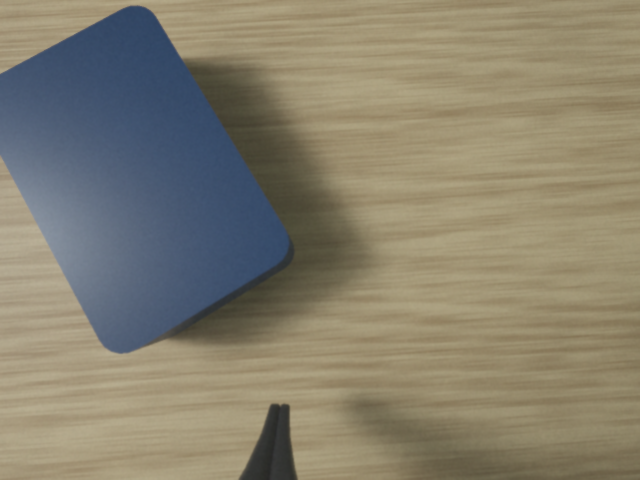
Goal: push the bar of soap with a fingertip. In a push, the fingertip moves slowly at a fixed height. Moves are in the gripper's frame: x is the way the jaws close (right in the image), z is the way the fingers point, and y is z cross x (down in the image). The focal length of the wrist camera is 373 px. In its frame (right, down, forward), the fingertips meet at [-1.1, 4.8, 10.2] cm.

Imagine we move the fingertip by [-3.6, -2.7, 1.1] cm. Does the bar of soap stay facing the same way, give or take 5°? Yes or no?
No
